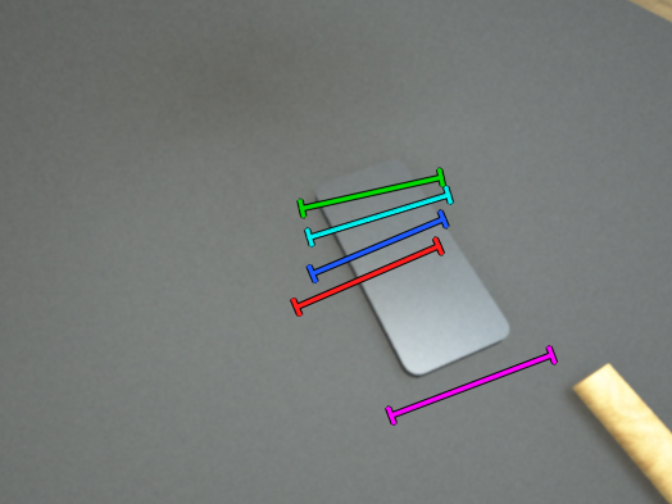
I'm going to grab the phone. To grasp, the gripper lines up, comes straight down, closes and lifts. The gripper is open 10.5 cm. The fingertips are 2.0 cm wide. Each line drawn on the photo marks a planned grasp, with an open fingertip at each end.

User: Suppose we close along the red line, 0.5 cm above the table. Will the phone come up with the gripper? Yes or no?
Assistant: No
